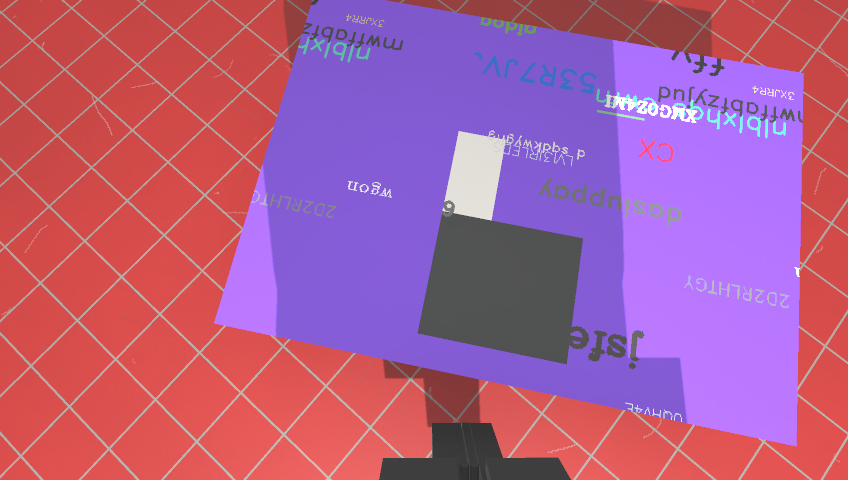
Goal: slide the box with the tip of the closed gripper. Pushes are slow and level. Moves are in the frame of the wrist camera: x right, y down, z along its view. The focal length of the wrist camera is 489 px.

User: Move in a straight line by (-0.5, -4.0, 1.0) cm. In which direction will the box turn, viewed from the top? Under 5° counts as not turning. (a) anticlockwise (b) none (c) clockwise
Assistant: c
